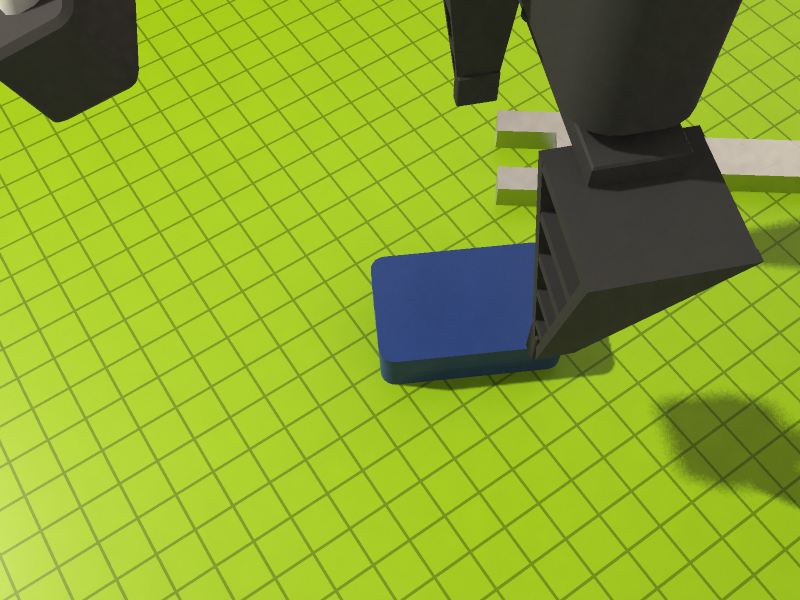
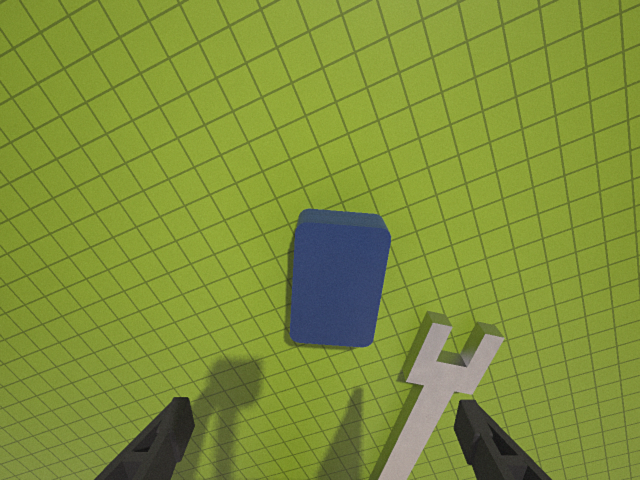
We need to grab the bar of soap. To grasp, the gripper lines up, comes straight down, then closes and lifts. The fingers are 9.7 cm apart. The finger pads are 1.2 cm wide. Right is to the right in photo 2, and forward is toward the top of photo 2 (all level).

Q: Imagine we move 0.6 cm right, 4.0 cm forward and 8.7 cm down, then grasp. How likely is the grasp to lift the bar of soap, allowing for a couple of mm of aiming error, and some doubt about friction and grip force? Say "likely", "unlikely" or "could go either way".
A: likely

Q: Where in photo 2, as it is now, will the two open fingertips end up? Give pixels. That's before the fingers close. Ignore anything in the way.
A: (247, 227) and (420, 227)

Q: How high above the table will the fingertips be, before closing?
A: 0.7 cm

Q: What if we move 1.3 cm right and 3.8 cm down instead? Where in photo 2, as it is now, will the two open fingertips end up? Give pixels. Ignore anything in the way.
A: (249, 343) and (455, 344)

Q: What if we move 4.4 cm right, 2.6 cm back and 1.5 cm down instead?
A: (312, 426) and (534, 428)

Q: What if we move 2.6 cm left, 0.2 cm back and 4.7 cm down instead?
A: (174, 332) and (368, 333)

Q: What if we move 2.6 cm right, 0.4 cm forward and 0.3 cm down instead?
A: (262, 398) and (523, 400)

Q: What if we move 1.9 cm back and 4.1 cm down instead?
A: (227, 367) and (420, 369)

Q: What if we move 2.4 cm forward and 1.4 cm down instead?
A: (196, 333) and (452, 335)

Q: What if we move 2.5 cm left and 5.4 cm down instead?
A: (182, 320) and (369, 321)

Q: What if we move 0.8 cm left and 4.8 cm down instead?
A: (212, 329) and (405, 330)
